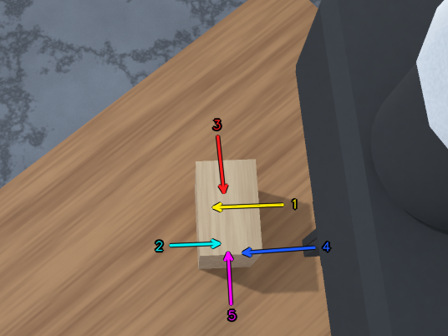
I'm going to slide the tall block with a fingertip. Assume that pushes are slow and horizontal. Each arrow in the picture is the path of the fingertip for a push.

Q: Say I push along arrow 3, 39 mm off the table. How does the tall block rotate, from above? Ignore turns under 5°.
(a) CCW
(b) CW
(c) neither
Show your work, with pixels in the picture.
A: The push goes from [217, 136] to [223, 192].
In the picture, it goes mostly down.
The center of mass is at [224, 217].
The push's line passes through the center of mass.
Pushing down, through the center of mass, slides it with almost no turn.
Answer: c
